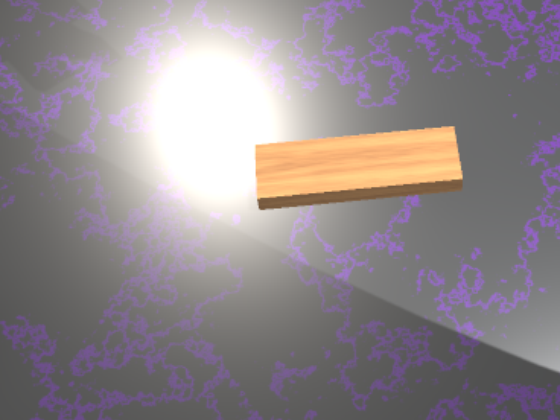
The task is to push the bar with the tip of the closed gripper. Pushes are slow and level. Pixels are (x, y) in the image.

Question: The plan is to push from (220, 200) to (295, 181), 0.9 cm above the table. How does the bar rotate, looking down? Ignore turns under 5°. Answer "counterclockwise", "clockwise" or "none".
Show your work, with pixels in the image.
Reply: In the image, it goes mostly right.
The center of mass is at (358, 167).
The push's line passes through the center of mass.
Pushing right, through the center of mass, slides it with almost no turn.
Answer: none
